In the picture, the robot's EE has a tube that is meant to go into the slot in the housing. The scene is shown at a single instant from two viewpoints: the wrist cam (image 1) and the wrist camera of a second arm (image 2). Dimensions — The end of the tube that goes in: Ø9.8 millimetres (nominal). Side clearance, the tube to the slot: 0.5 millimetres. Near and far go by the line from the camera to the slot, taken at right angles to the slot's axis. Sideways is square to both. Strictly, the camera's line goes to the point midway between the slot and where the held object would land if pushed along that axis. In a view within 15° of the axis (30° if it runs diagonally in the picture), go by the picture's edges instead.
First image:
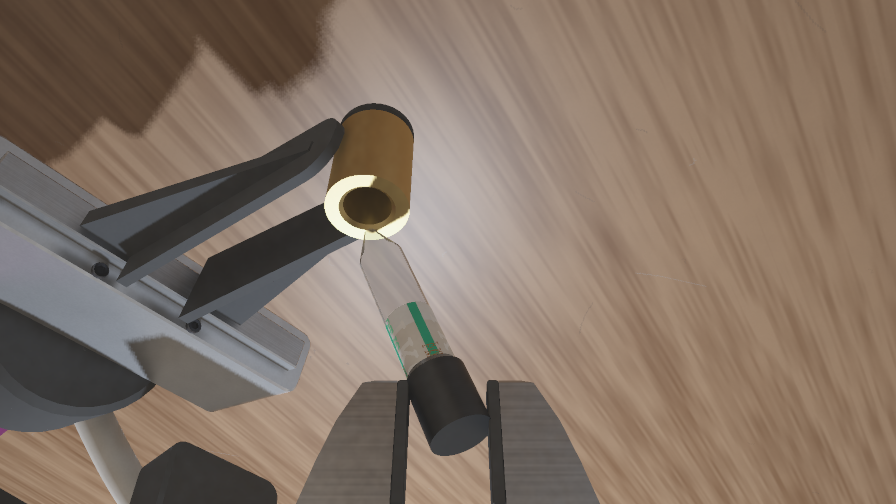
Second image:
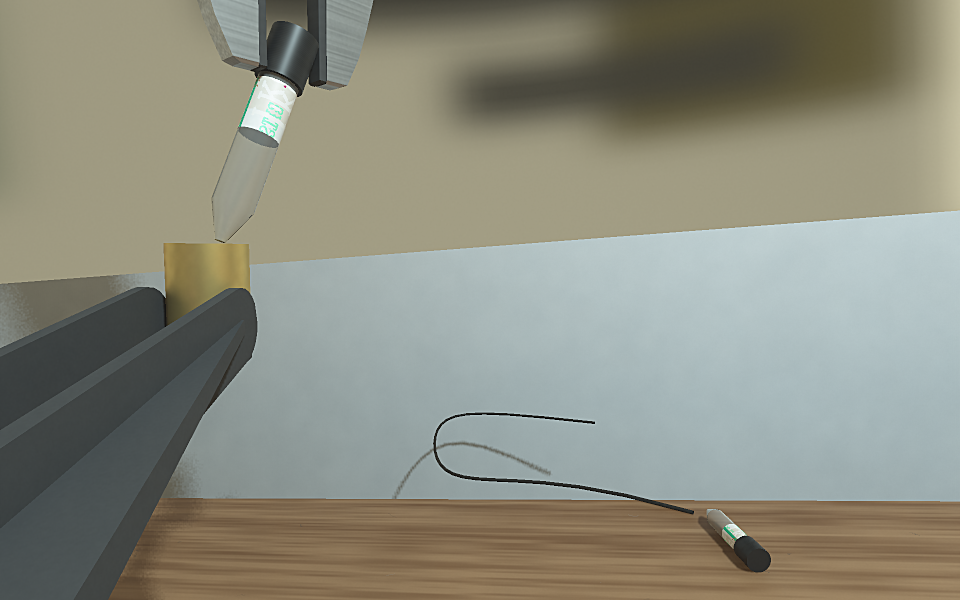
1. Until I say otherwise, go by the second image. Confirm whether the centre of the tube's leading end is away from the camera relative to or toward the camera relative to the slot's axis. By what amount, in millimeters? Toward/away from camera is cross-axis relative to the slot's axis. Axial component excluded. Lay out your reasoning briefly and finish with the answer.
The second image: tip at (220, 241), slot at (207, 243)
The first image: tip at (369, 232), slot at (367, 208)
Let g be the gap along the axis, d the offset away from the second image's camera, and s the offset to the right in the second image
s ≈ 2.7 mm
In the second image it looks 0.6 mm out along the axis: 1.0 g - 0.01 d = 0.6
In the first image it looks 5.2 mm out along the axis: 0.65 g - 0.74 d + 0.18 s = 5.2
Solving: g = 0.5 mm, d = -5.9 mm
=> toward, 5.9 mm

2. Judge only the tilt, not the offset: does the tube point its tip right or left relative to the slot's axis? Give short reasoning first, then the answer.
Tip at (220, 241)
50 mm back along its center line: (289, 54)
If it were straight, that would be at (213, 18)
The difference has a component of 78.3 px right
At about 4.57 px/mm, that's 78.3 / 4.57 = 17.1 mm
Its back end leans asin(17.1 / 50) = 20° that way, so its tip points left
=> left

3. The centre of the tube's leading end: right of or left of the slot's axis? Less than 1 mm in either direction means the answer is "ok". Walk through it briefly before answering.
Tip at (220, 241), slot at (207, 243)
Gap along the axis ≈ 0.6 mm
Pushed straight in, it lands at (220, 243)
Its miss has a component of 12.7 px right
Scale that way ≈ 4.64 px/mm
Offset = 12.7 / 4.64 = 2.7 mm
=> right

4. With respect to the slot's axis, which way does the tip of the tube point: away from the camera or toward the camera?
toward
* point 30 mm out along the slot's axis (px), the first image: (353, 311)
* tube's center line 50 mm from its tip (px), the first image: (451, 413)
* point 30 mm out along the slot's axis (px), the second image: (203, 116)
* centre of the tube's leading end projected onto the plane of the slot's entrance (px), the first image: (369, 230)
